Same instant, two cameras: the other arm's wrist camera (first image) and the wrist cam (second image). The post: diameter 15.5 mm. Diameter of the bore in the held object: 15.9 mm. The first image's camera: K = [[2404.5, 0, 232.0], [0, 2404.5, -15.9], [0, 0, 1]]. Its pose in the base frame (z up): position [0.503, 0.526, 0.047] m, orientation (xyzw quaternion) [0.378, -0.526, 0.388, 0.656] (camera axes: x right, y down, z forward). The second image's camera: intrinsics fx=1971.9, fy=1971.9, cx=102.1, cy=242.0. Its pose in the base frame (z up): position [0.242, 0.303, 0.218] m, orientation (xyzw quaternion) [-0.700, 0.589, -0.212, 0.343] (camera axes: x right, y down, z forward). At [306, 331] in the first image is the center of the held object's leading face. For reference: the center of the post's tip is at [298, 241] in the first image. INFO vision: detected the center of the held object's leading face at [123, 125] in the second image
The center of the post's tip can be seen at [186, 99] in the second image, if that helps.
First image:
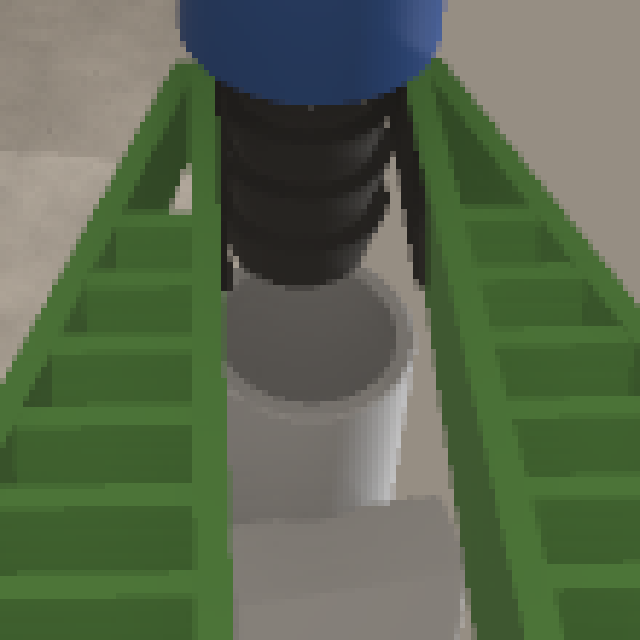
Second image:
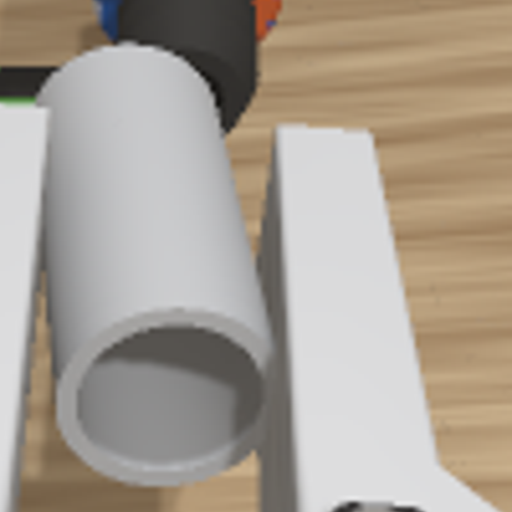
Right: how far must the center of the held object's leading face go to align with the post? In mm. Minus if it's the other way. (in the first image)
-1.2
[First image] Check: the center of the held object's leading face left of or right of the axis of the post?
Right
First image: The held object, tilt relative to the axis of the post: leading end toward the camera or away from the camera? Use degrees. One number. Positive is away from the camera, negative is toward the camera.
-6
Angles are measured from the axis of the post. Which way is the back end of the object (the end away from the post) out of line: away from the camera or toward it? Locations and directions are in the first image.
Away from the camera
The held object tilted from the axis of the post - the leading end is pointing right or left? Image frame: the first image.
Right
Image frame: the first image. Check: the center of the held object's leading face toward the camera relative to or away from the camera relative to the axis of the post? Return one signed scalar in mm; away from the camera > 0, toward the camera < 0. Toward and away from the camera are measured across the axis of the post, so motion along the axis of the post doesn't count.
-6.4
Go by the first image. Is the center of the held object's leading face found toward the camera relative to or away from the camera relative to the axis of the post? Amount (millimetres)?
6.4 mm toward
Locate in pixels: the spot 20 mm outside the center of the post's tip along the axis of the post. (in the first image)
[289, 400]
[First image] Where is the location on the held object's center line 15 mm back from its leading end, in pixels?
[294, 435]
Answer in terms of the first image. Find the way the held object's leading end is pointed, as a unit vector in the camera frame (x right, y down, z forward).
[0.05, -0.74, -0.67]
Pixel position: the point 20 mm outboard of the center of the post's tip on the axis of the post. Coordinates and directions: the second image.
[186, 206]
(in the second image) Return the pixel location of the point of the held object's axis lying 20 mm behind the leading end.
[142, 237]
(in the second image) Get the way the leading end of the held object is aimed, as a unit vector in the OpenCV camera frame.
[-0.08, -0.57, 0.82]
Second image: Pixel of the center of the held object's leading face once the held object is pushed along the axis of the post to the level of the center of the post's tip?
[124, 102]
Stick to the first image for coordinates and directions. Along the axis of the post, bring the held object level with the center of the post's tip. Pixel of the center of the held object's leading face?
[308, 291]
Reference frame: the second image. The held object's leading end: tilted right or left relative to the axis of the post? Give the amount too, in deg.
7 deg left
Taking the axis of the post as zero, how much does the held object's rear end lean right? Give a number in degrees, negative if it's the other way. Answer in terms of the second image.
+7
